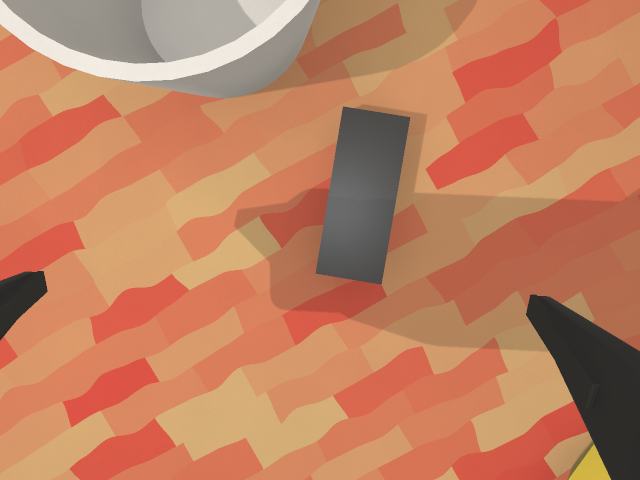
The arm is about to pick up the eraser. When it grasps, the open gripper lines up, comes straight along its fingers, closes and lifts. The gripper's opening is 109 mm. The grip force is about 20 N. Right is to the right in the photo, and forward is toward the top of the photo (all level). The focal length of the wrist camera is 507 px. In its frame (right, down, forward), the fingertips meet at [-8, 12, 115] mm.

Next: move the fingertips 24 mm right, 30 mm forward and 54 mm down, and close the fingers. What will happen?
It's held firmly, and lifts cleanly.

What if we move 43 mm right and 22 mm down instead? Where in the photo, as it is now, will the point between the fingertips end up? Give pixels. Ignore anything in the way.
[454, 280]

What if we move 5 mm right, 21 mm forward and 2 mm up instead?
[307, 200]

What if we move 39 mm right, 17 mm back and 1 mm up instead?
[458, 370]

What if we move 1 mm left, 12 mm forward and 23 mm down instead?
[289, 235]

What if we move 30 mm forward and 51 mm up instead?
[243, 111]

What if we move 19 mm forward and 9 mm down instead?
[287, 210]

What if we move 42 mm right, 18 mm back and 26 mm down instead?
[444, 343]
